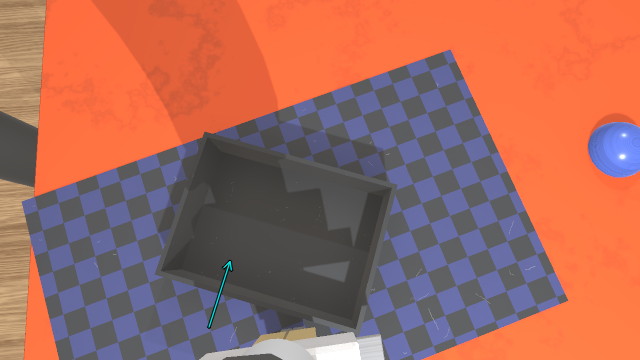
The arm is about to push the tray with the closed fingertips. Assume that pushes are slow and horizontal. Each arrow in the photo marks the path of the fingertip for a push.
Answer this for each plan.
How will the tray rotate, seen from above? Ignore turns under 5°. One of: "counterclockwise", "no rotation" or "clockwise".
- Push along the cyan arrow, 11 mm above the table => clockwise
